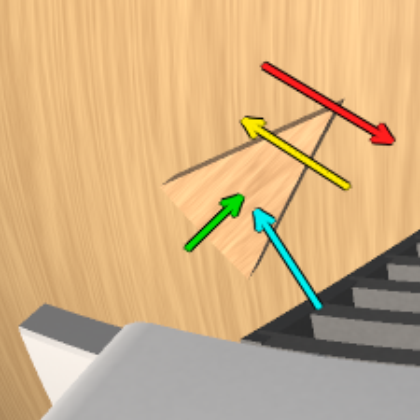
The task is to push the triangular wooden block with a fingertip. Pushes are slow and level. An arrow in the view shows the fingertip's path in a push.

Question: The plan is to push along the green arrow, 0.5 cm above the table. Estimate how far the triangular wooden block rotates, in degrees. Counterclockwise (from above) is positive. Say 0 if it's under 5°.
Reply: 0
